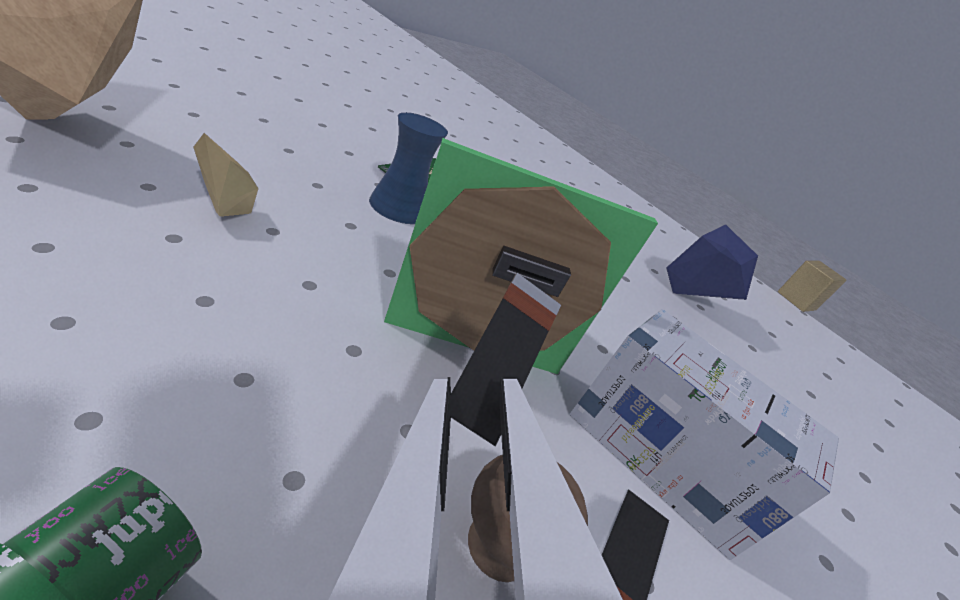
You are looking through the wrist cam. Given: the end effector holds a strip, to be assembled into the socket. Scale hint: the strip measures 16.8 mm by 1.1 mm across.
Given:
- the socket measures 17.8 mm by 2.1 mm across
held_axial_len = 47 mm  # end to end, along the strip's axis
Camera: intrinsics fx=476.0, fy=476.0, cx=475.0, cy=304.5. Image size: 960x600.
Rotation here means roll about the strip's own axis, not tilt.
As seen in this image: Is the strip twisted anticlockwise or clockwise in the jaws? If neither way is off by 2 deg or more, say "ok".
Clockwise
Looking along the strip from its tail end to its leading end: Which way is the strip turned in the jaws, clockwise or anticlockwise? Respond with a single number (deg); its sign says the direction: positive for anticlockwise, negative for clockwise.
-27
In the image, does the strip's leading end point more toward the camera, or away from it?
Away
